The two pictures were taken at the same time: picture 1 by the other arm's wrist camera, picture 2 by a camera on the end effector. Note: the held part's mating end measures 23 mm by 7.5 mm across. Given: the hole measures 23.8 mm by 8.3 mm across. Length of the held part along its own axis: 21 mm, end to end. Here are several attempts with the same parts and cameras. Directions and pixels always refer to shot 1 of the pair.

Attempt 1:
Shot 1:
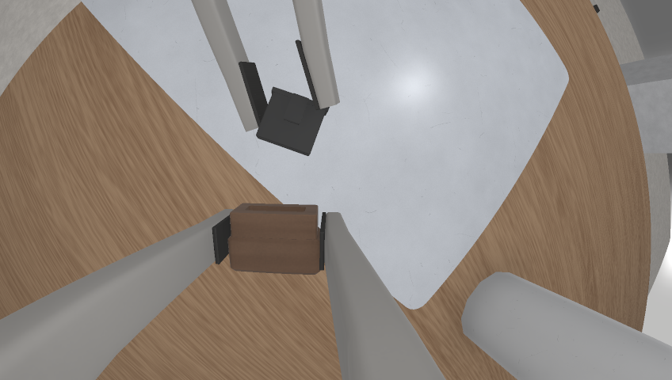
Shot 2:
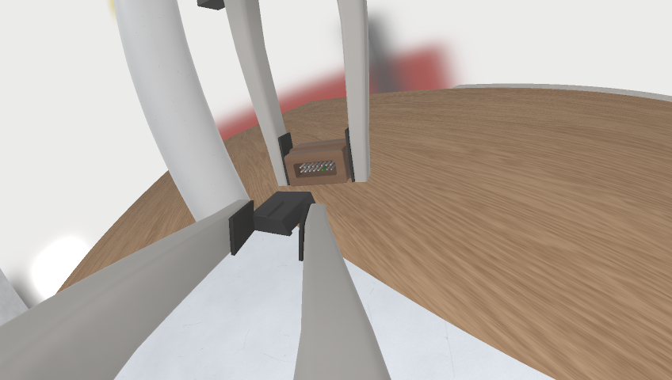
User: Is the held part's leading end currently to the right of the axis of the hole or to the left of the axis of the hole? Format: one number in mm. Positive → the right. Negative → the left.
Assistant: 2.9
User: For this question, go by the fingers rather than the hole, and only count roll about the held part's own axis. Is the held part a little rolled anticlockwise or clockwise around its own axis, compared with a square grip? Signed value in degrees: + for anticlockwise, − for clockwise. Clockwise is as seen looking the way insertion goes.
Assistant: 26
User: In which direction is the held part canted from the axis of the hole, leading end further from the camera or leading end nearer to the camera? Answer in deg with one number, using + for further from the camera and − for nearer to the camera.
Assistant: -8
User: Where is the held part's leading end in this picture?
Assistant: [282, 146]

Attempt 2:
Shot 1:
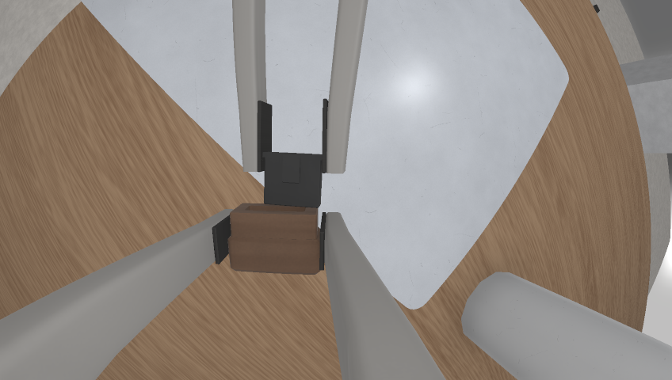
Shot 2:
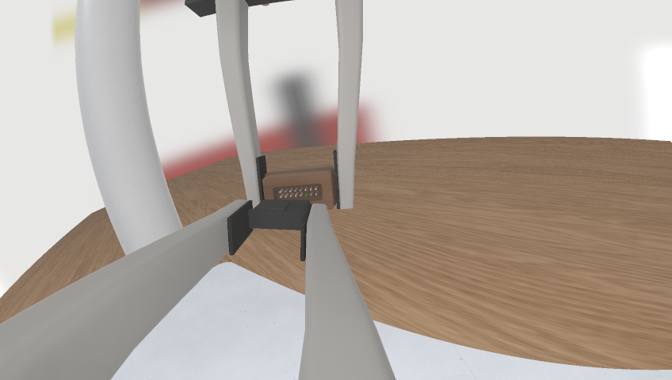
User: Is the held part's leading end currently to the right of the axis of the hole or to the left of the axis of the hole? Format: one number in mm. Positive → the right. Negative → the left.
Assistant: 6.9
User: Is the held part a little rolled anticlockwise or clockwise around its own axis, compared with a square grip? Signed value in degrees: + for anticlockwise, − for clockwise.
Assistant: 2
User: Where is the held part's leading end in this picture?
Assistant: [292, 204]

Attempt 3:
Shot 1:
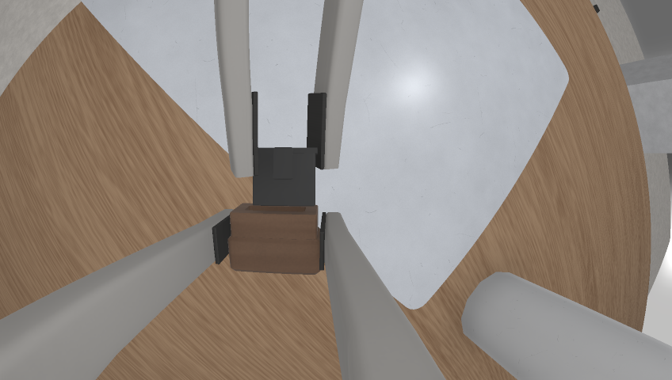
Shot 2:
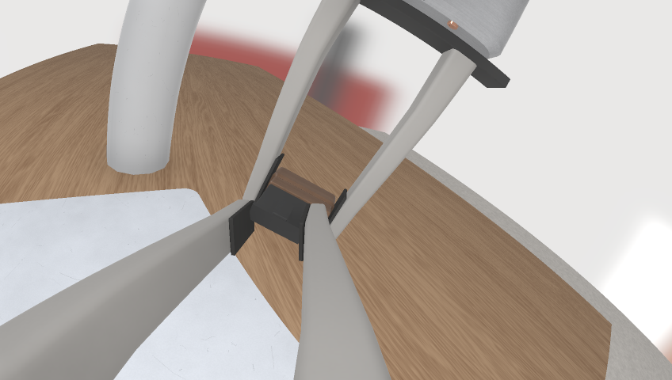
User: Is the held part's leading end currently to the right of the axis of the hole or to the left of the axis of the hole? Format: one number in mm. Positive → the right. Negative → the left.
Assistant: 3.4
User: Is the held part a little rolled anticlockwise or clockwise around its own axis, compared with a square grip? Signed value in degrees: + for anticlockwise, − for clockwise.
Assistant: -25
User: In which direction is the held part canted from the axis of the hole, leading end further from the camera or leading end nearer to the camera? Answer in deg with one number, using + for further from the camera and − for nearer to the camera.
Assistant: -9
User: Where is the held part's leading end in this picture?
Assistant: [284, 205]

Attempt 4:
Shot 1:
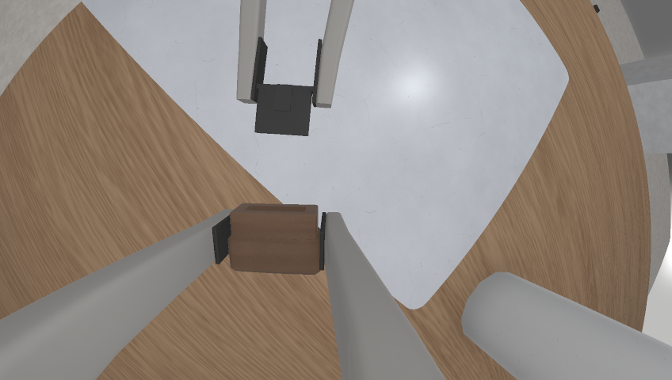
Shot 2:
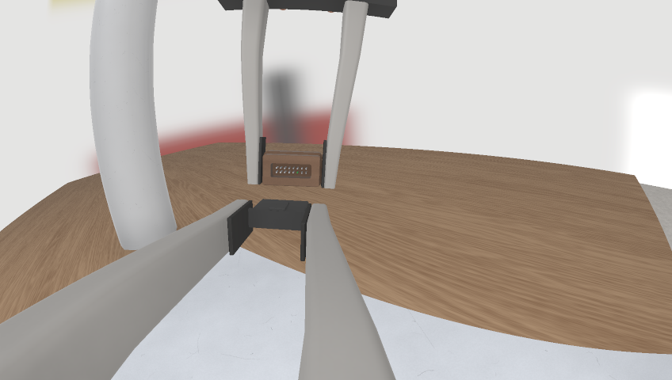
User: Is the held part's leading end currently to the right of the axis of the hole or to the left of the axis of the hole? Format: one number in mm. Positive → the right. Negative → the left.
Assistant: 2.5
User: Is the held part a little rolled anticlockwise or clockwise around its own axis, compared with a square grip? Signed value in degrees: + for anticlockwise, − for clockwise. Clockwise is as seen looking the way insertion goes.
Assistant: 0
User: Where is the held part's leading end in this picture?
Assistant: [281, 134]
